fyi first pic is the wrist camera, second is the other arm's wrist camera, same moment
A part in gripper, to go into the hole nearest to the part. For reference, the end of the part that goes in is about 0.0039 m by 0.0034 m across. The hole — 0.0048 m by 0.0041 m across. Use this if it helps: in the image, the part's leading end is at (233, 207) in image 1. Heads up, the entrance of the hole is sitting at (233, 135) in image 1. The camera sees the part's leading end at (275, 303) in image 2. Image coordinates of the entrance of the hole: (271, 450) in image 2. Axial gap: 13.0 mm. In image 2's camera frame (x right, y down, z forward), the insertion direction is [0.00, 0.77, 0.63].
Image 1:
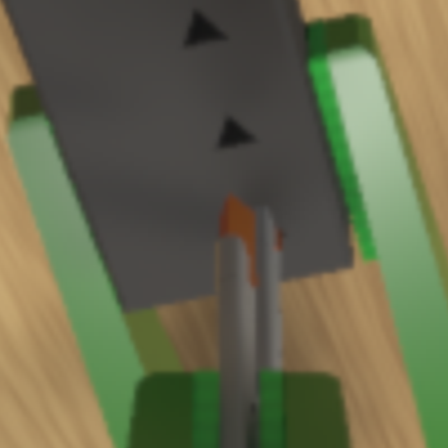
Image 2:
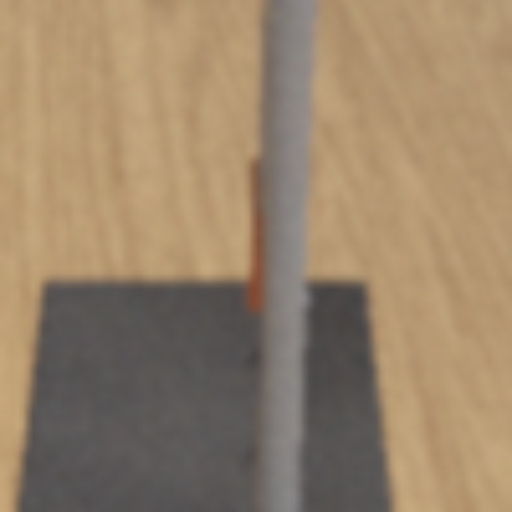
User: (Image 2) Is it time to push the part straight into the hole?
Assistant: Yes. It's lined up and straight, so guide it straight in.
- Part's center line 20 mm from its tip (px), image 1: (236, 334)
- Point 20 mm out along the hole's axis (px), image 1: (234, 251)
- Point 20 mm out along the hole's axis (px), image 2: (277, 218)
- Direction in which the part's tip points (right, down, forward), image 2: [0.00, 0.77, 0.63]
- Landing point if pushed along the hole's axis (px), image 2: (271, 449)
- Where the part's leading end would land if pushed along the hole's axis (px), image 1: (233, 134)
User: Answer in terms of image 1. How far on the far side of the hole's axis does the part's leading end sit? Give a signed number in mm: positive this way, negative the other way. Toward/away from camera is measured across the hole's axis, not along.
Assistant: 0
